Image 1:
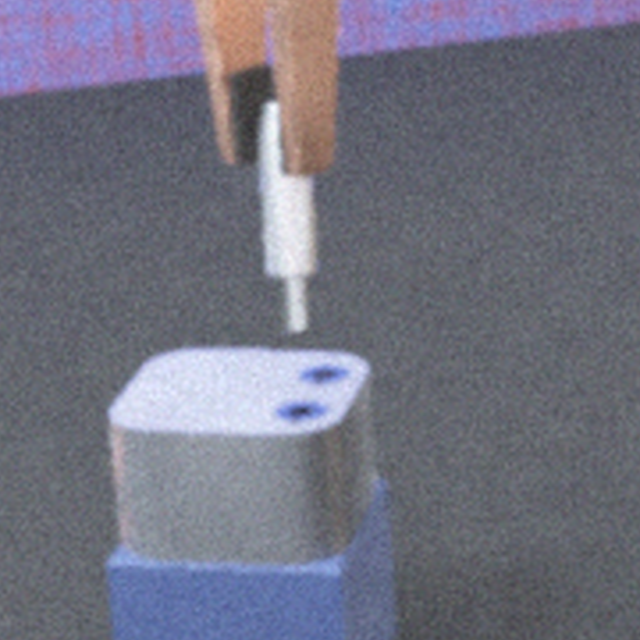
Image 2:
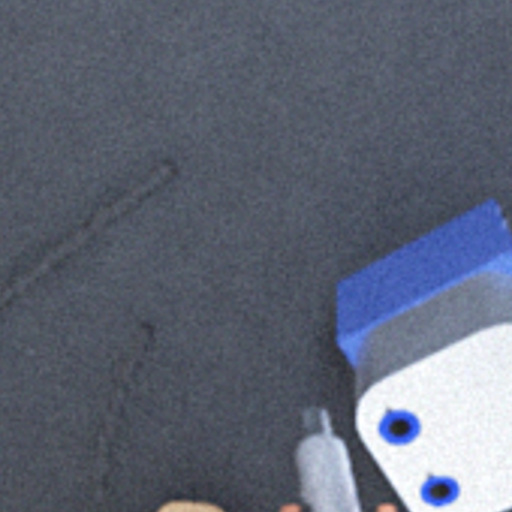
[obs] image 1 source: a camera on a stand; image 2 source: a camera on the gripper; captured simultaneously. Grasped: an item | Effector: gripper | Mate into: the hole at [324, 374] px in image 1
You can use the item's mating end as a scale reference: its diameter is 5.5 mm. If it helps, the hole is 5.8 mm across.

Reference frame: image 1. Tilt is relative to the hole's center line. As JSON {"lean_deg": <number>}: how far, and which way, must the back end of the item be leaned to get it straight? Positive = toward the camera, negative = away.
{"lean_deg": 14}

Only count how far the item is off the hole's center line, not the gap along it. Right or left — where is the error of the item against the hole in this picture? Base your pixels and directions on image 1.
Left

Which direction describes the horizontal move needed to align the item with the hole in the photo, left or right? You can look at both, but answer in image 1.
Right

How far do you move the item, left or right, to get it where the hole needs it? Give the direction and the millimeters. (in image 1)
4.8 mm right

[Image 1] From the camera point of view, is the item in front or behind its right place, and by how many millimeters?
In front, 48.5 mm
